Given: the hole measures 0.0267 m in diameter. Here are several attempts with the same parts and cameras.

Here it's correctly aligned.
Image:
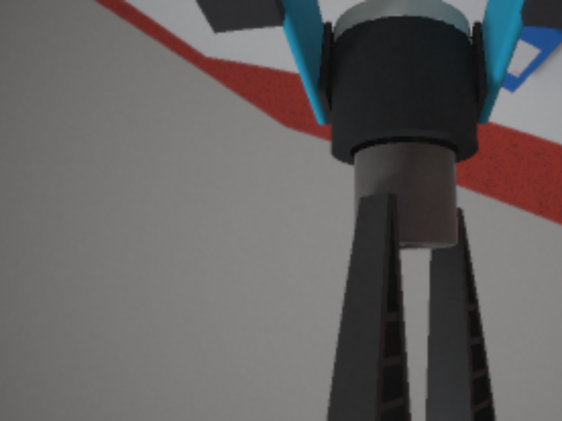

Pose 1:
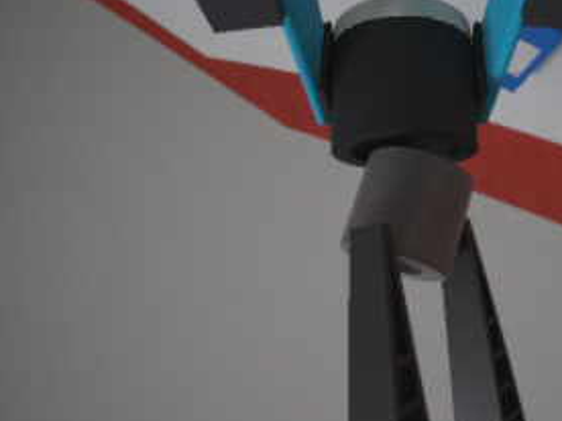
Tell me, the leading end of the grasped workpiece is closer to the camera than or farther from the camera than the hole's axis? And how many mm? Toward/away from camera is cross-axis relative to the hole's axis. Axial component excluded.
closer, 7.1 mm
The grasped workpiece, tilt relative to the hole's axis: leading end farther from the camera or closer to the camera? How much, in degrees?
farther, 9.6°

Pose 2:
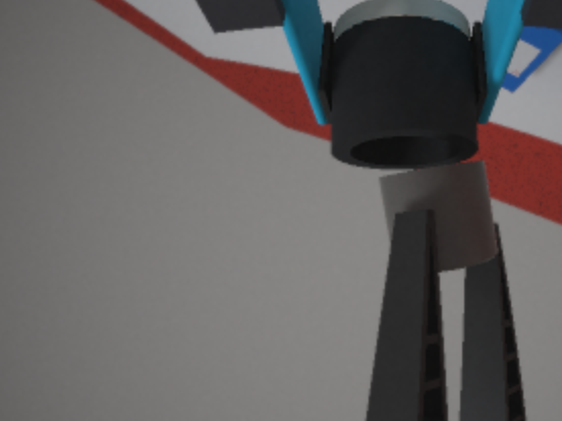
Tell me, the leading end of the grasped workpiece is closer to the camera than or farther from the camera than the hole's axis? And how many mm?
closer, 5.7 mm
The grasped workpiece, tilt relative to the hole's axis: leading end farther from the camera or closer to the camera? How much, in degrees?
closer, 11.6°

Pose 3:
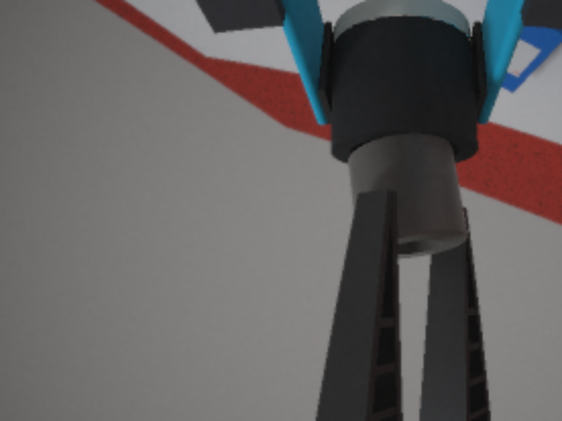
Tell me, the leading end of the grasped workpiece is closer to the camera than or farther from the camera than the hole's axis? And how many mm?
closer, 4.3 mm
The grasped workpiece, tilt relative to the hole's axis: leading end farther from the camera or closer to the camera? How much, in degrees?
farther, 7.9°
